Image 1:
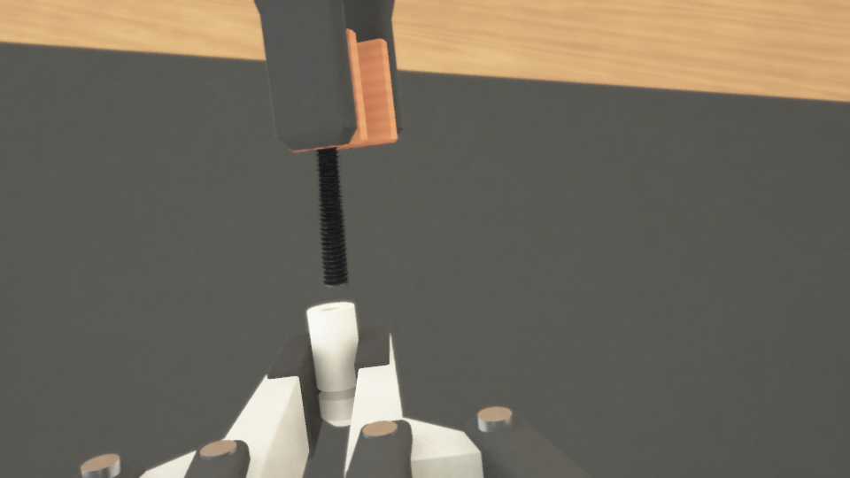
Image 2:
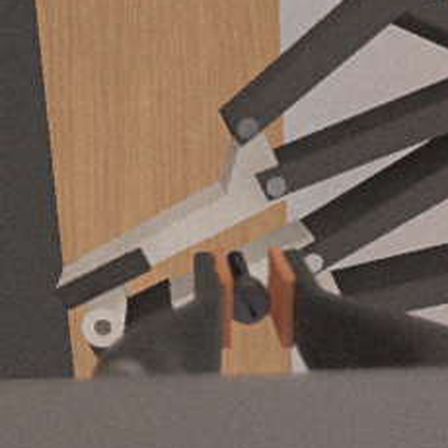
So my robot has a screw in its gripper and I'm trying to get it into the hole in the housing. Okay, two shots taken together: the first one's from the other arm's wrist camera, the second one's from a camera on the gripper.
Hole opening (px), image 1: [330, 307]
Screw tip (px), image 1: [336, 284]
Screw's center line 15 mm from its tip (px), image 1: [329, 183]
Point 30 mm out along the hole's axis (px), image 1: [311, 160]
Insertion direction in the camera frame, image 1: [0.11, 0.99, 0.11]
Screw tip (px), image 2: [234, 259]
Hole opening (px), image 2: [102, 328]
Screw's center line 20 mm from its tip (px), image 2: [245, 293]
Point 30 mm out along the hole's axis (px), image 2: [86, 403]
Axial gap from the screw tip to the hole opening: 10.6 mm
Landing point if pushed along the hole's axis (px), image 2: [229, 242]
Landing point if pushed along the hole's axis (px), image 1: [344, 353]

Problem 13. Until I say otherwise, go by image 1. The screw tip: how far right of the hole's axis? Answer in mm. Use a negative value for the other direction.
1.4

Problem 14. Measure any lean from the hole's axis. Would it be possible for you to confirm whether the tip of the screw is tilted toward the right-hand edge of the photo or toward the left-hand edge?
It is tilted toward the left-hand edge.

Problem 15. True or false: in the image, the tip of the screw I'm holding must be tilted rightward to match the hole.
True

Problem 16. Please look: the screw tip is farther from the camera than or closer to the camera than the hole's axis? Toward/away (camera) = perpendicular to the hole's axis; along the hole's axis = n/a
Closer

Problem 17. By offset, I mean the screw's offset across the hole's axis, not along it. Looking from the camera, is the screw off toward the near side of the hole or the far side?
Near side

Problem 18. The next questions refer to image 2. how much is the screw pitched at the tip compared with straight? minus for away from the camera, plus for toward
-3°

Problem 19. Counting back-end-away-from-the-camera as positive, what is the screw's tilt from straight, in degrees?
-3 degrees
